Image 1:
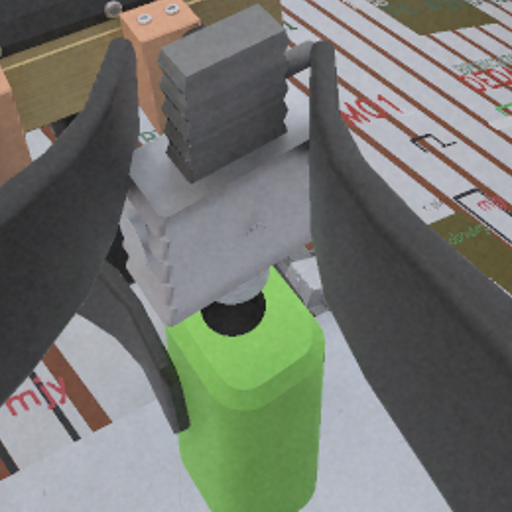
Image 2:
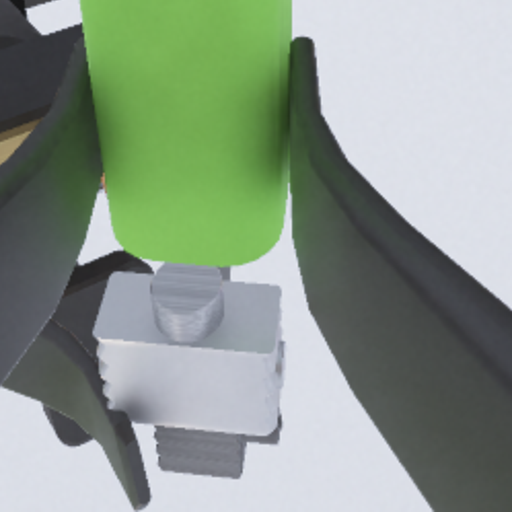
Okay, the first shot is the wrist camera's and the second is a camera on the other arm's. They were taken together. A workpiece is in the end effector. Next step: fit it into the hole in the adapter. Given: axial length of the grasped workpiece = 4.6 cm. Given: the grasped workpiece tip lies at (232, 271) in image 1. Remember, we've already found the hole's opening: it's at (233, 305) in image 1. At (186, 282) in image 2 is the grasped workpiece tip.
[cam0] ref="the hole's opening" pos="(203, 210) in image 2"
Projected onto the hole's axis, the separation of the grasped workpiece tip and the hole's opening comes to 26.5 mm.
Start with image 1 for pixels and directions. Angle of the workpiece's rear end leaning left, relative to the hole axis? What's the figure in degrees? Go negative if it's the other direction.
0

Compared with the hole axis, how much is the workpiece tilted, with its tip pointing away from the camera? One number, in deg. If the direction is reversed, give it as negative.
0

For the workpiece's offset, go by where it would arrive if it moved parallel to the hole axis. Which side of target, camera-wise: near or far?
Near.

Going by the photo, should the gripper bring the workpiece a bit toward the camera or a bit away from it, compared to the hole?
A bit away from the camera, 11 mm.

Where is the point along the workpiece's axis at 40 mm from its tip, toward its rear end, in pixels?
(225, 76)

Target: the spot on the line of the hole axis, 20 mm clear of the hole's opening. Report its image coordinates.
(230, 234)

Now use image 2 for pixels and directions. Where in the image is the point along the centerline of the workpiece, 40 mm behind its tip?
(201, 437)

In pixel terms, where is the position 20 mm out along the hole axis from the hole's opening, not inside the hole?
(210, 311)

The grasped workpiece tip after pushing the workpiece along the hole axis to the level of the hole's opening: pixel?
(174, 155)

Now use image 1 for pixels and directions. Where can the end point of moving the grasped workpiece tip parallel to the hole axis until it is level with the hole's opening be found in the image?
(236, 367)
